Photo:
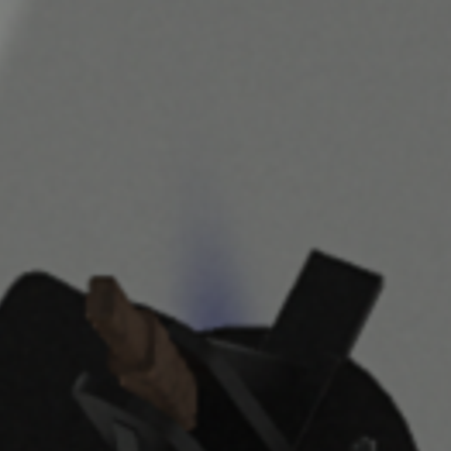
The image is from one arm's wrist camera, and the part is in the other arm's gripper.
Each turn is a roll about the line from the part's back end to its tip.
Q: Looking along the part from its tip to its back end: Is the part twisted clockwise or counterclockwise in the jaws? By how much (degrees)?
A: Counterclockwise, 27 deg
